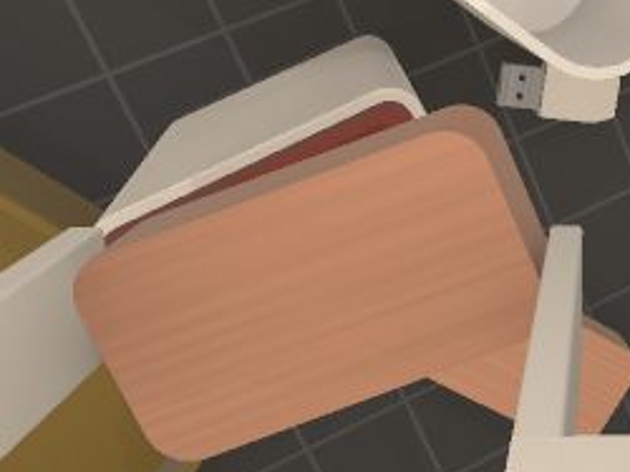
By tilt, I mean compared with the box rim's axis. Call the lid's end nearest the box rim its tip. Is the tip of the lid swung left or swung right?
It's swung right.

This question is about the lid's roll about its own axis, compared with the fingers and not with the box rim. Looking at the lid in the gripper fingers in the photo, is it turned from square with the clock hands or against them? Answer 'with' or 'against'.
against

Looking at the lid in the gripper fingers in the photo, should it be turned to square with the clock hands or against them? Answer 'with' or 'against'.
with

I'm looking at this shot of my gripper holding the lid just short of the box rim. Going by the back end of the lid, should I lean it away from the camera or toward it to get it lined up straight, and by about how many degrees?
Toward the camera, 4°

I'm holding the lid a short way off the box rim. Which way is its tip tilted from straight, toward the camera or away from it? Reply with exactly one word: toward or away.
toward

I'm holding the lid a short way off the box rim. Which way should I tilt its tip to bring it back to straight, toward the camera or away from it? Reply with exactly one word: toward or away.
away

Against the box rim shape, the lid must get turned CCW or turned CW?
CCW

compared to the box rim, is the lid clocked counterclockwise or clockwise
clockwise

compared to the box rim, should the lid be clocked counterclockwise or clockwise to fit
counterclockwise

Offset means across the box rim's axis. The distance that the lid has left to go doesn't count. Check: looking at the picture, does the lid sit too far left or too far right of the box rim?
Too far right

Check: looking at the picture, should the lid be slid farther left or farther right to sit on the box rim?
Farther left

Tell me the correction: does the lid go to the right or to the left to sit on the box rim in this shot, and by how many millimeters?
To the left, 8.3 millimeters

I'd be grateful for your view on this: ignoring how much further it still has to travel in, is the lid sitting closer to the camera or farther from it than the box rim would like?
closer
